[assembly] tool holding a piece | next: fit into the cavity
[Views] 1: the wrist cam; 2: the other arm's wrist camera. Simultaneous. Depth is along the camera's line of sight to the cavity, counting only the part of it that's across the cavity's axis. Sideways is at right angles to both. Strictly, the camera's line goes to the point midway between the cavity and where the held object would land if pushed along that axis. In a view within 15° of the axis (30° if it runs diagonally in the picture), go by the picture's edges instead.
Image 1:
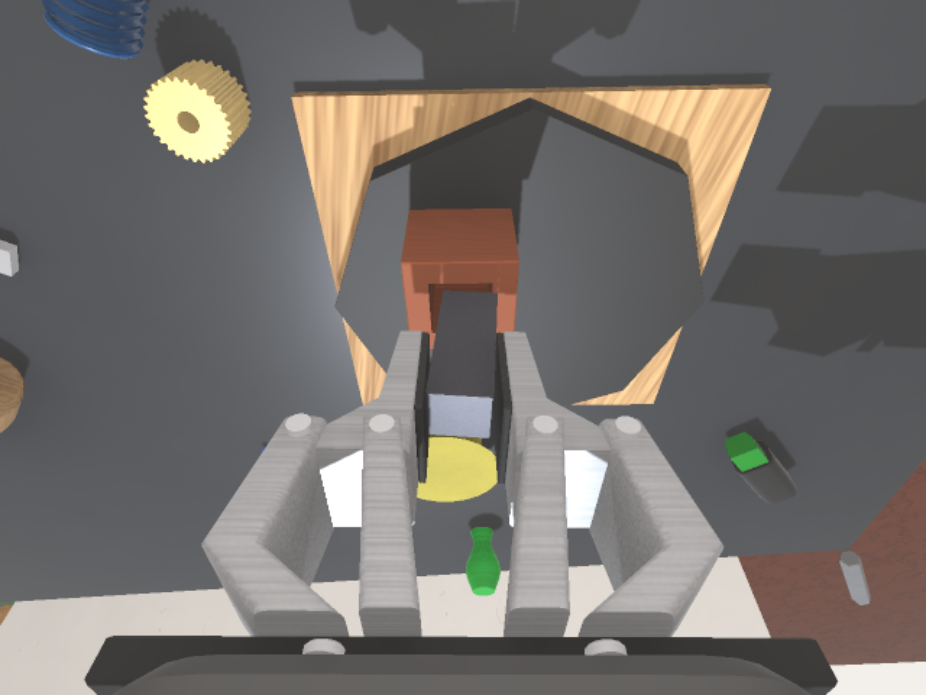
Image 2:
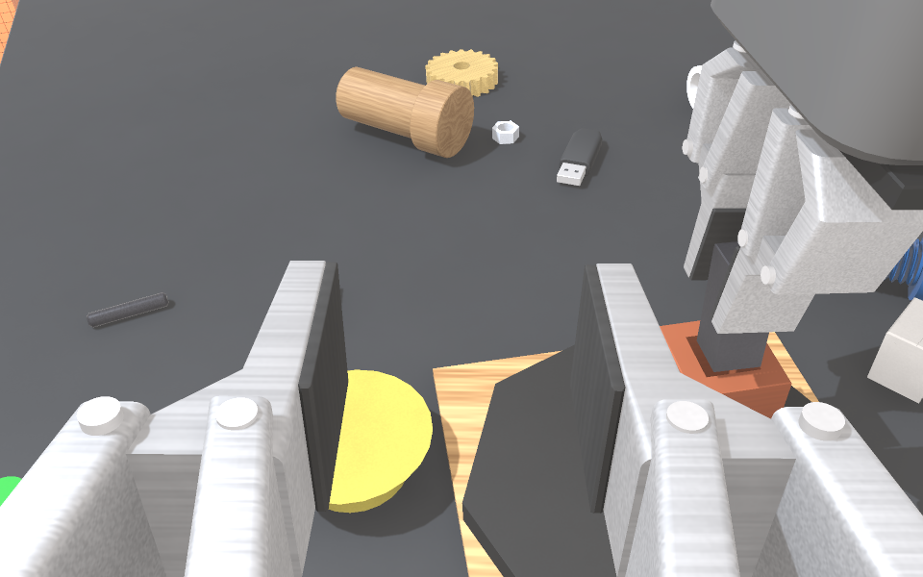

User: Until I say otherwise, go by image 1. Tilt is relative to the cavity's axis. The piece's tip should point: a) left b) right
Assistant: a

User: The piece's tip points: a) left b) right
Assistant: b

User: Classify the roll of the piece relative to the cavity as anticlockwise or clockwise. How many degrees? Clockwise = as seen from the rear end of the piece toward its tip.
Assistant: 2° clockwise

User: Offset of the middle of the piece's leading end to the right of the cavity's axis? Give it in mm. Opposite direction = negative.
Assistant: 2.5

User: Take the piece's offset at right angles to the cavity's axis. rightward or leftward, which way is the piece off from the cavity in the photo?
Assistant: rightward

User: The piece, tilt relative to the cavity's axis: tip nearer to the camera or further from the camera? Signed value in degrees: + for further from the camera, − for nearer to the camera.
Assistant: 1

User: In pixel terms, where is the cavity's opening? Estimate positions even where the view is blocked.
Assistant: (461, 309)

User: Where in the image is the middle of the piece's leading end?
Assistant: (469, 312)

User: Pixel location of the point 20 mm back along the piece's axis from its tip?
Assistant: (465, 360)

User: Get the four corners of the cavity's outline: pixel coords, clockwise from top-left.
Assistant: (427, 284), (492, 283), (491, 332), (431, 333)

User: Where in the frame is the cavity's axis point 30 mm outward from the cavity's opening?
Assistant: (460, 385)

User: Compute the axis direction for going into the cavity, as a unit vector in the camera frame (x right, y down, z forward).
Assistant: [0.00, -0.68, 0.73]

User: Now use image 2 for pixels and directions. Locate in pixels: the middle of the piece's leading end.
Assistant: (727, 354)

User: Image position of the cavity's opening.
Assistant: (722, 352)

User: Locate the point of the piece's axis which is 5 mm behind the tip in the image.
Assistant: (730, 342)

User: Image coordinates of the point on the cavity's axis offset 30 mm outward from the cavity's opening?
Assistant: (740, 283)

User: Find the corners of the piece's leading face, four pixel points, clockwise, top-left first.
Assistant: (696, 341), (741, 336), (760, 367), (713, 373)

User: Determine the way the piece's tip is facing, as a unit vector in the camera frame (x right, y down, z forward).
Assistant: [0.04, 0.79, 0.61]

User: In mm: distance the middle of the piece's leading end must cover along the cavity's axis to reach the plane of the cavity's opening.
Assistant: 1.9 mm

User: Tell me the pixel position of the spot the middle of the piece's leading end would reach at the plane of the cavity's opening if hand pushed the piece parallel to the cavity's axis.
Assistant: (726, 358)

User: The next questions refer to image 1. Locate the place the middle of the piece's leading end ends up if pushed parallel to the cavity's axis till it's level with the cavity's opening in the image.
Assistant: (469, 308)

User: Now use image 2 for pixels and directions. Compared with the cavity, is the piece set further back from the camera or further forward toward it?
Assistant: Further forward
